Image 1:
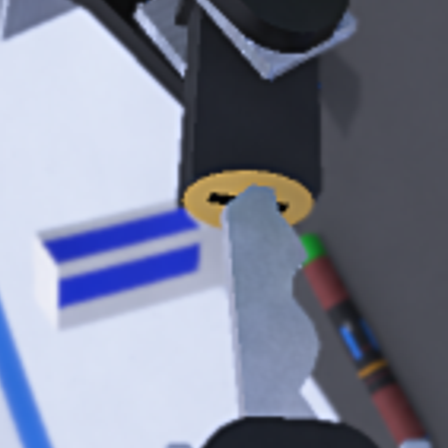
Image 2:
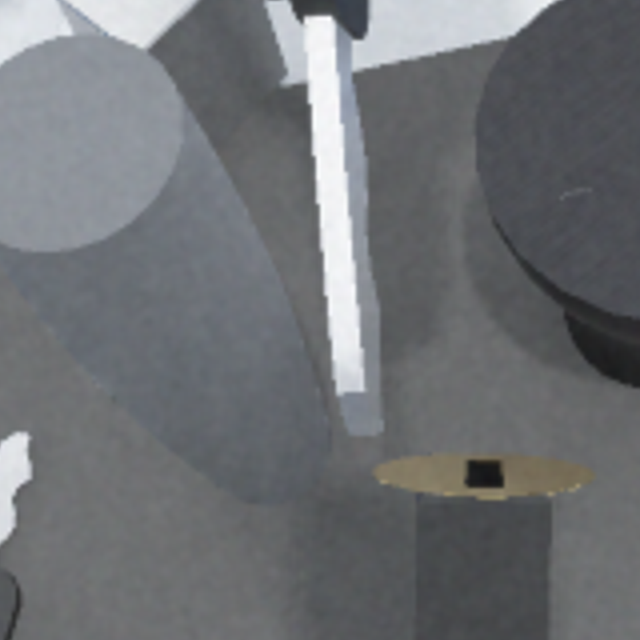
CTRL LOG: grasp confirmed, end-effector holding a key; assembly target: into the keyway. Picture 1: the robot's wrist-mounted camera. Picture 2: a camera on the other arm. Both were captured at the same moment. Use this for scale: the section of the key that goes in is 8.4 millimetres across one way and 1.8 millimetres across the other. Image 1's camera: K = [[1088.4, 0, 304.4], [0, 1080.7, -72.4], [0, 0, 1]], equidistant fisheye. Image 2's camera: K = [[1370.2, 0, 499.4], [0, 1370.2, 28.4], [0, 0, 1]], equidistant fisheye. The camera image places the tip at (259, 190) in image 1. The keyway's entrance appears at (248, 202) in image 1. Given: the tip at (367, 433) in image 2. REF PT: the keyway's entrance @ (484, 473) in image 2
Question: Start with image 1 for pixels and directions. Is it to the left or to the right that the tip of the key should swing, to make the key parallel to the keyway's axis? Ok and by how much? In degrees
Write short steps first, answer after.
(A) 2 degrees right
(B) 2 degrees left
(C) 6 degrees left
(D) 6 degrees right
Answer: Tip at (259, 190)
20 mm back along its center line: (279, 361)
If it were straight, that would be at (257, 369)
The difference has a component of 21.2 px to the right
At about 10.64 px/mm, that's 21.2 / 10.64 = 2.0 mm
Its tail end leans asin(2.0 / 20) = 6° that way, so its tip points to the left
Answer: D

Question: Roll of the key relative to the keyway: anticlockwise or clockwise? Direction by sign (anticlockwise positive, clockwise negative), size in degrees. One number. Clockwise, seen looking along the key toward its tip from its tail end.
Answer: -5

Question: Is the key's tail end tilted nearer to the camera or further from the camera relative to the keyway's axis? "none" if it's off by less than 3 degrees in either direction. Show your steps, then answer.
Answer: If it were straight, the key would be seen about 61° from end-on
It's seen about 56° from end-on
Its tail end leans 61 - 56 = 5° nearer to the camera, so its tip points further from the camera
Answer: Nearer

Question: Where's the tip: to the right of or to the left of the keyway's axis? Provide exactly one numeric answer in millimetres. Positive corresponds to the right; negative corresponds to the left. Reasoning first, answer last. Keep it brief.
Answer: Tip at (259, 190), keyway at (248, 202)
Gap along the axis ≈ 2.6 mm
Pushed straight in, it lands at (260, 169)
Its miss has a component of 11.4 px to the right
Scale that way ≈ 9.25 px/mm
Offset = 11.4 / 9.25 = 1.2 mm
Answer: +1.2

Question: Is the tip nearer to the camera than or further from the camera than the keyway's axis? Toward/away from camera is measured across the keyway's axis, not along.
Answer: Nearer
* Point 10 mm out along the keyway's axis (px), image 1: (246, 283)
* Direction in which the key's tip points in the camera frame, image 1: [-0.11, -0.66, 0.74]
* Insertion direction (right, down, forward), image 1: [-0.01, -0.73, 0.69]
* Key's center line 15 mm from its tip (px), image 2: (345, 203)
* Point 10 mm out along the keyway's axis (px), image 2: (486, 322)
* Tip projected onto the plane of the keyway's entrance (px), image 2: (366, 473)
